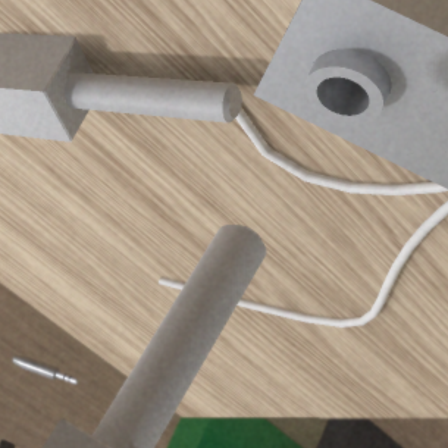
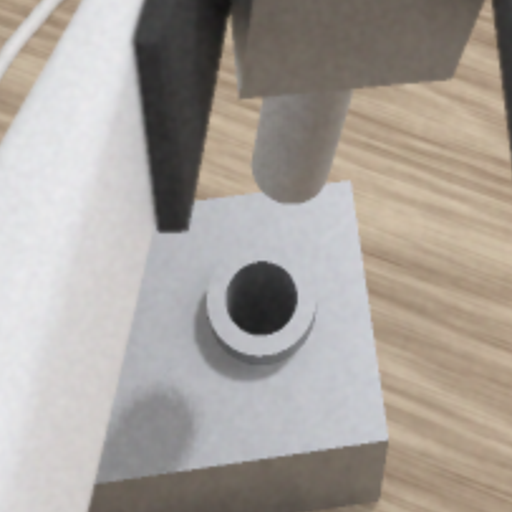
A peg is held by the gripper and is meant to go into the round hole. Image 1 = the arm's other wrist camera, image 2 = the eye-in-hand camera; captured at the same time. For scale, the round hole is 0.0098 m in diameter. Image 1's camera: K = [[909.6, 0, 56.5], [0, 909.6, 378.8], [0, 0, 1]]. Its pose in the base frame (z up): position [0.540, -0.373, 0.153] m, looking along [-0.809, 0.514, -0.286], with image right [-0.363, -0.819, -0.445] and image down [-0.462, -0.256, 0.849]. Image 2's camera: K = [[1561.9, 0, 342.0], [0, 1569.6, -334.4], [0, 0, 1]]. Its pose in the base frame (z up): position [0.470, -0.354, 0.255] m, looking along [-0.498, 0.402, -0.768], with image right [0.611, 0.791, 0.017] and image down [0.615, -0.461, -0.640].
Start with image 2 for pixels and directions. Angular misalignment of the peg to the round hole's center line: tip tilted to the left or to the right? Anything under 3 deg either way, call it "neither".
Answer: left

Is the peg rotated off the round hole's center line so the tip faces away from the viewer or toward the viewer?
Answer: away

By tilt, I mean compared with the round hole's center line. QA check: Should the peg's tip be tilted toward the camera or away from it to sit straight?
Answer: The tip should be tilted 3° toward the camera.

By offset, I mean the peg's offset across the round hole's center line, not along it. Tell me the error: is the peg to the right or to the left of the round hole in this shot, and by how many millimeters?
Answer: To the right, 4 millimeters

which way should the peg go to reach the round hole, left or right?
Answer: left

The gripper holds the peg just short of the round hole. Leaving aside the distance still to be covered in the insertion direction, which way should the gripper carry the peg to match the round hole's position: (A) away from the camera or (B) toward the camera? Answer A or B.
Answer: B
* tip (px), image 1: (244, 238)
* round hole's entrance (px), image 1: (342, 96)
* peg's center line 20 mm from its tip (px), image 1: (192, 325)
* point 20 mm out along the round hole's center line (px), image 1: (302, 183)
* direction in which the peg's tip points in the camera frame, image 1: [0.51, -0.79, 0.34]
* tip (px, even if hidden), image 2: (289, 168)
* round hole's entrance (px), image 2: (261, 298)
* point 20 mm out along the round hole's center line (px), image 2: (257, 245)
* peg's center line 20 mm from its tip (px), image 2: (304, 106)
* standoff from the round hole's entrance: 32 mm
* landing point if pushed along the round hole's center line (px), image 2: (292, 262)
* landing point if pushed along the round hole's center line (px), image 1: (311, 98)
